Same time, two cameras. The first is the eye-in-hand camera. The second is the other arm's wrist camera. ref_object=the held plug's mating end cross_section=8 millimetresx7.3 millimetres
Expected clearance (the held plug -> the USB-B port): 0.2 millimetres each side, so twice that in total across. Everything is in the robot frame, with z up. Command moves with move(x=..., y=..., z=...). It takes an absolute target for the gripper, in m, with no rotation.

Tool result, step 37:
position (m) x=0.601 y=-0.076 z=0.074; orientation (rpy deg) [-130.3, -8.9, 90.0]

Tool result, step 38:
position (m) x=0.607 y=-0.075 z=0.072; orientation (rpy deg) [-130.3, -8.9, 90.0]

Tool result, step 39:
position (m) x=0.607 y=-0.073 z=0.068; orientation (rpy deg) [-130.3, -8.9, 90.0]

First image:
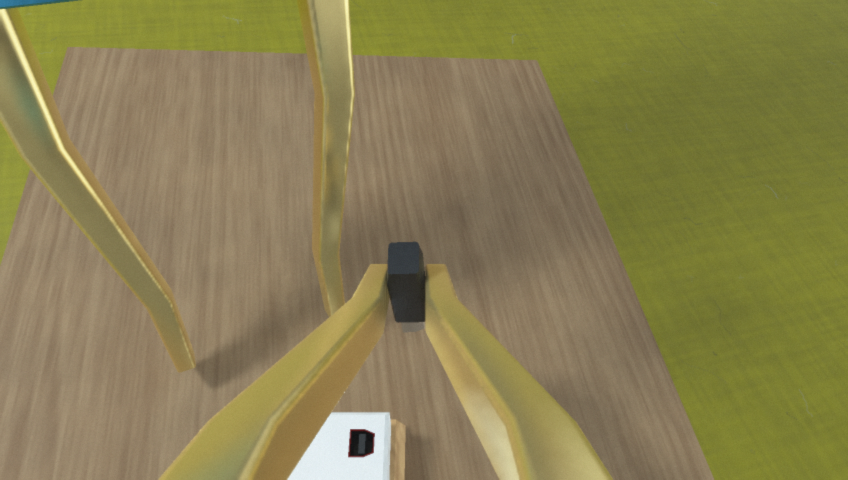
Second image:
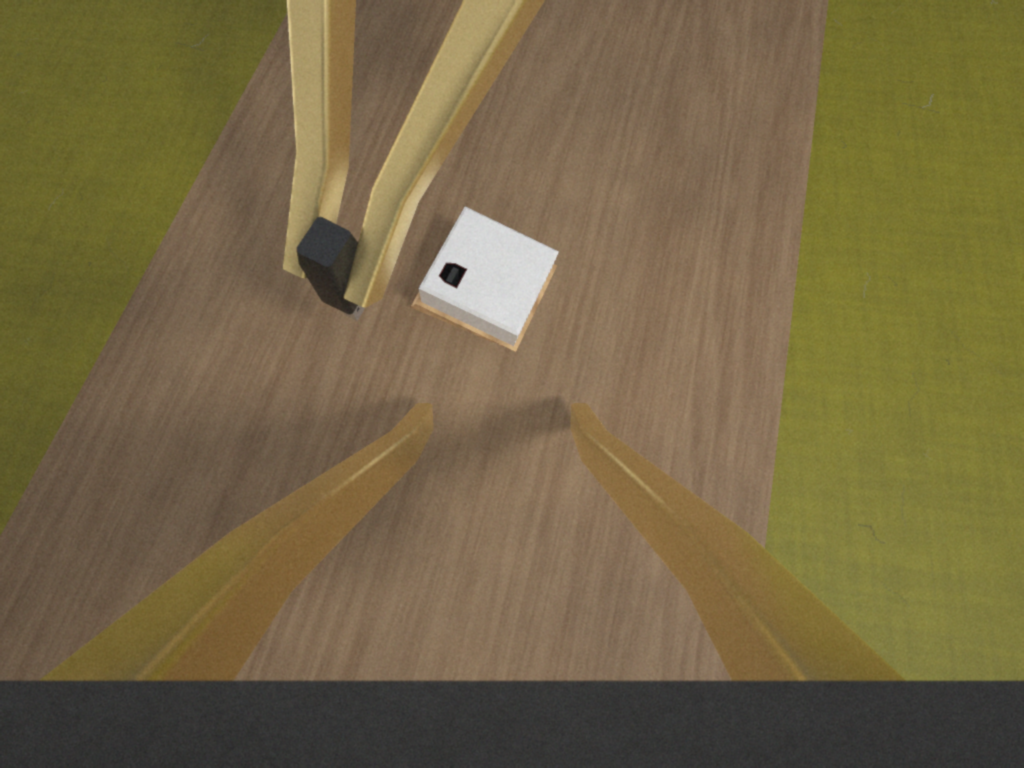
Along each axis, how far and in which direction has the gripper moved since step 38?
x=0.000 y=0.002 z=-0.004
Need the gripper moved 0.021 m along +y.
move(x=0.607, y=-0.052, z=0.068)
